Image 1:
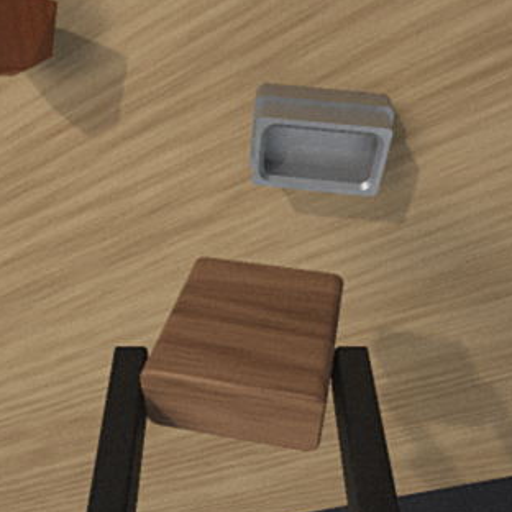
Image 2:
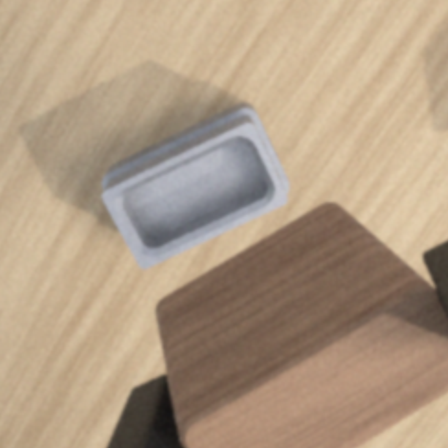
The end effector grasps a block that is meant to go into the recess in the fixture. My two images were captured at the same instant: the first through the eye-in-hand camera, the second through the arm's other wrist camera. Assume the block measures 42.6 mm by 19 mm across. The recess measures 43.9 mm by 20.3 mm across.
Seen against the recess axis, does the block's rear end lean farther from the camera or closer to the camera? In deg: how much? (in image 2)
closer, 1 degree
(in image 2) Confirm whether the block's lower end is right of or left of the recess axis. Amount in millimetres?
right, 15.9 mm
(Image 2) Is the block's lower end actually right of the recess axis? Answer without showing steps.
yes
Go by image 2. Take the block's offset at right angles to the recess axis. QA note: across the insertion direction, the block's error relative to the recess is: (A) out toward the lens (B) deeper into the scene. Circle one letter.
A
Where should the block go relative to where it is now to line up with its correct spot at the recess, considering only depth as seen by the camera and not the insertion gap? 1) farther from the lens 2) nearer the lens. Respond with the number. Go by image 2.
1
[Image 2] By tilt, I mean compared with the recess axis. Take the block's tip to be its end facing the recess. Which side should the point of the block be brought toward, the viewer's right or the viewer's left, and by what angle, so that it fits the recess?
The viewer's right, 8°
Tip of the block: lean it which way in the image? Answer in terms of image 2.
Right
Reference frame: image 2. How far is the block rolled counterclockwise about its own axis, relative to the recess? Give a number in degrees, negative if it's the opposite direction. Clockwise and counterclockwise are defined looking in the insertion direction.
3
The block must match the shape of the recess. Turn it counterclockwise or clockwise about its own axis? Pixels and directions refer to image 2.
clockwise
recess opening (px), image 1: x=319, y=158
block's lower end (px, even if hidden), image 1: x=266, y=291
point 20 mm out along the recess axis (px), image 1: x=320, y=183
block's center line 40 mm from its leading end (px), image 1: x=237, y=388
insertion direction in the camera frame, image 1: [0.09, -0.72, 0.69]
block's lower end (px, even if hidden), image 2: x=264, y=287
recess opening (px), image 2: x=194, y=197
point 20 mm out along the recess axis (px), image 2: x=193, y=216
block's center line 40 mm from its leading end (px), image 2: x=317, y=379
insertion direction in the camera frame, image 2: [-0.12, -0.31, 0.94]
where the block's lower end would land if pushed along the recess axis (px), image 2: x=245, y=178
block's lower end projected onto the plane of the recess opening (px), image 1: x=277, y=151
